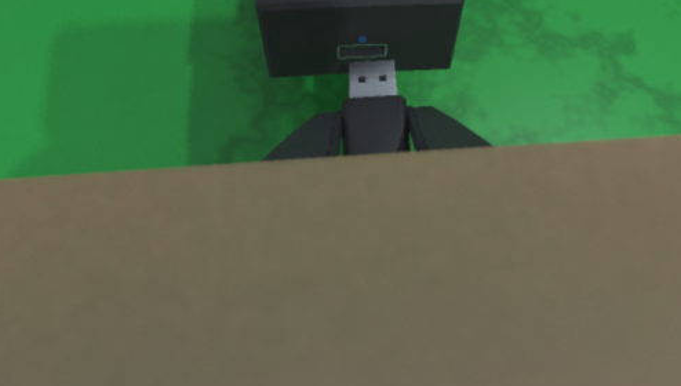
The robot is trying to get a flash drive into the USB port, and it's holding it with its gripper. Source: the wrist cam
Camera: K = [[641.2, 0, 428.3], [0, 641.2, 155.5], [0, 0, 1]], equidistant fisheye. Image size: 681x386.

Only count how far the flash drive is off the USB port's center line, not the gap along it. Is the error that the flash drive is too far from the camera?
No
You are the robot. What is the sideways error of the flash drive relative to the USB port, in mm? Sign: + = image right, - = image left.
+2.2 mm
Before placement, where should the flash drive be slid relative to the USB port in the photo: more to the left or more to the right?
It should be slid more to the left.
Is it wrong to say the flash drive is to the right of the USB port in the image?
No
